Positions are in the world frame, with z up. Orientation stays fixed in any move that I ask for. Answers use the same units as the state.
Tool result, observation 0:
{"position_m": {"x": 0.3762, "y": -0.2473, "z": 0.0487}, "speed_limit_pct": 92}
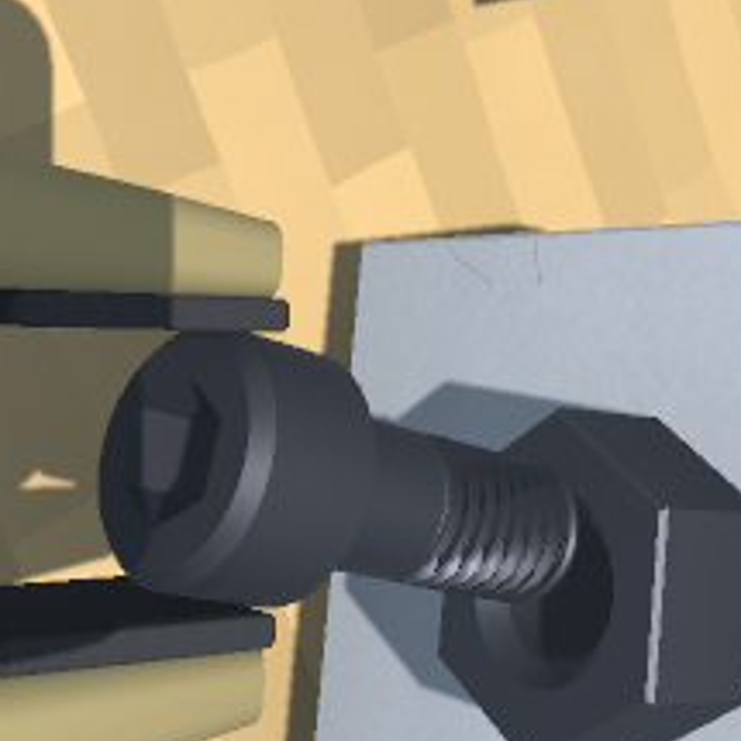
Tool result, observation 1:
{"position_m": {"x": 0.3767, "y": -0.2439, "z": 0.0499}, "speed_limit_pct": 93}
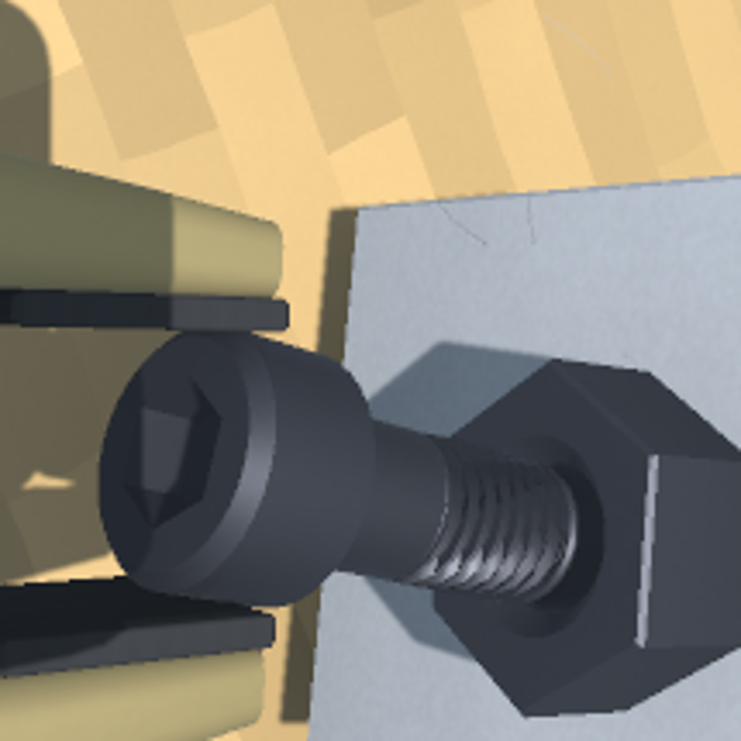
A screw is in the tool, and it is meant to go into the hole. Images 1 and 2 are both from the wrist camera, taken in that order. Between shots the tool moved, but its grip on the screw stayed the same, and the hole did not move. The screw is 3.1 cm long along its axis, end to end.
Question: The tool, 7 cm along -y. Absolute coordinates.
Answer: {"x": 0.3767, "y": -0.3139, "z": 0.0499}
